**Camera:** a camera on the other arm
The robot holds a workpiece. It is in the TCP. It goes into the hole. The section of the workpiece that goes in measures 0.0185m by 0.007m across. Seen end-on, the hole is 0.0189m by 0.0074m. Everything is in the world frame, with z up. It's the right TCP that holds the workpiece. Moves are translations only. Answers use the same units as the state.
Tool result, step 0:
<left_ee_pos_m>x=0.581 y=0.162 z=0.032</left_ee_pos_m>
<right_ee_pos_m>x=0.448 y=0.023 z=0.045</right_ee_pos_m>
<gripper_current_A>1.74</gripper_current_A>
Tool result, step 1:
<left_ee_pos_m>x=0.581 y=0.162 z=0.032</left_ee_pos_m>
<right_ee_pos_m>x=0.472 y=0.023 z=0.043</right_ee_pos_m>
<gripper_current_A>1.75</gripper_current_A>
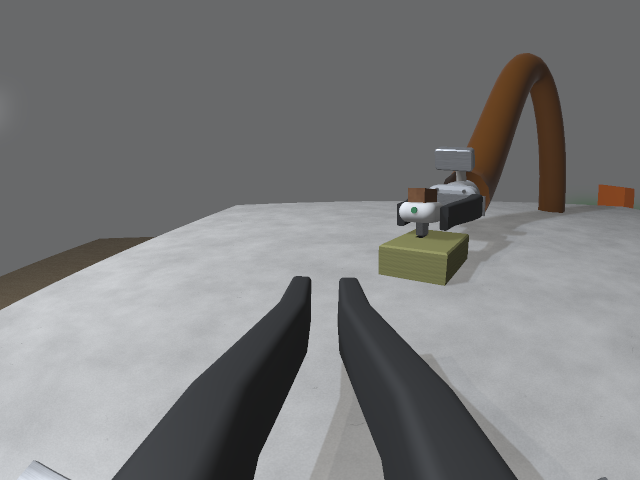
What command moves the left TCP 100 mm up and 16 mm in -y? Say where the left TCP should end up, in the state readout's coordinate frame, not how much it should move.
x=0.581 y=0.146 z=0.132
